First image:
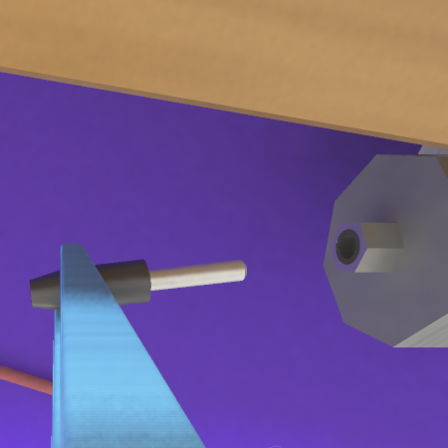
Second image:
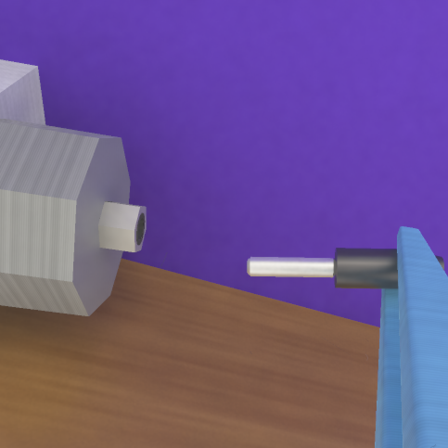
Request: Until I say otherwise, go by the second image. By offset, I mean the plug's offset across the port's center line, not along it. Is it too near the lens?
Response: Yes

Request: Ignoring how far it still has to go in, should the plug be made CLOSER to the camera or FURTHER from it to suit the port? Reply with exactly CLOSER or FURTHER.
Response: FURTHER

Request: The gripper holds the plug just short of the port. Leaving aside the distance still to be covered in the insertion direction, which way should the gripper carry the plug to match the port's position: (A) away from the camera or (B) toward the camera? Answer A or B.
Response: A

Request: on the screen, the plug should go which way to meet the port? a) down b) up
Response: b

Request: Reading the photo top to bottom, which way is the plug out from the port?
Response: Toward the bottom

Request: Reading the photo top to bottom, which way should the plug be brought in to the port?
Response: Toward the top

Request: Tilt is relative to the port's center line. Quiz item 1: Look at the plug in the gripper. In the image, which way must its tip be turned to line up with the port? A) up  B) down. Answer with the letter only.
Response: A

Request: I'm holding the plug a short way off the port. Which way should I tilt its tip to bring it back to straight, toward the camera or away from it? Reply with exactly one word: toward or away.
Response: toward

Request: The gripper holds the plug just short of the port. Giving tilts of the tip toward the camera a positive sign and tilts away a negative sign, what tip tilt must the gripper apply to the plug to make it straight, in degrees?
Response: +5°

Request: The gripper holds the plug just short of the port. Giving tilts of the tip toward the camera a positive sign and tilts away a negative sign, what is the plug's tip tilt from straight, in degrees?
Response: -5°
